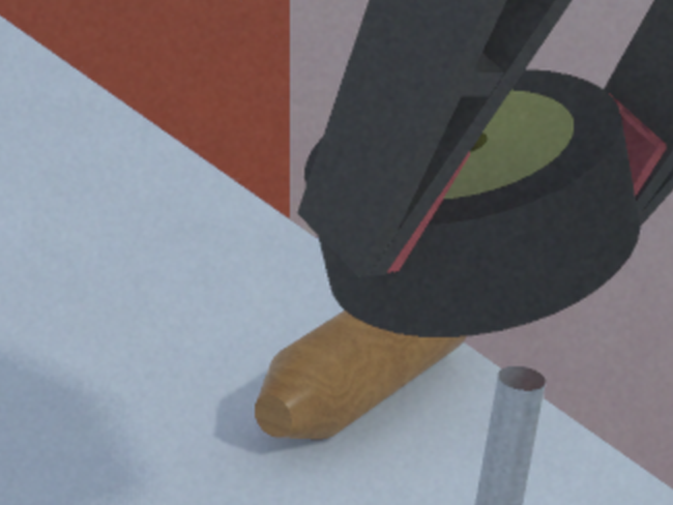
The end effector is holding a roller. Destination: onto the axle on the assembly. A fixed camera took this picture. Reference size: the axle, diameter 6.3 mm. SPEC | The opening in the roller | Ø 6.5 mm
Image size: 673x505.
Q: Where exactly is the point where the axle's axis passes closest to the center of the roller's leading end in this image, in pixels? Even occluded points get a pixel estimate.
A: (538,288)
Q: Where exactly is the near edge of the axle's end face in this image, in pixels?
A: (520,390)
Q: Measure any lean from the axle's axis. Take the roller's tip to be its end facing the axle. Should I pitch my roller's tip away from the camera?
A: No.
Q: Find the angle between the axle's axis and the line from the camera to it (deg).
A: 61°
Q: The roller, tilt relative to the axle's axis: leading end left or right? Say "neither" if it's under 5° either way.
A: right
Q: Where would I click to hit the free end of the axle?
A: (521,378)
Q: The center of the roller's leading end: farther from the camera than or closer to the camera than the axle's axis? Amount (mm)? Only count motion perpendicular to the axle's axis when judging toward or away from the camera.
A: farther, 7.3 mm
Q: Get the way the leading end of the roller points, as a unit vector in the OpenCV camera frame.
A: [0.16, 0.91, 0.38]
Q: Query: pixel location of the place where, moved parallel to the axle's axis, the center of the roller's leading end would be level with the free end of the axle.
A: (470,341)
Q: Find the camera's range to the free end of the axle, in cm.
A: 31.2 cm
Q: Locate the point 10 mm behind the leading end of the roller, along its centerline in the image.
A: (471,186)
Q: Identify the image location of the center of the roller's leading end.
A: (485,253)
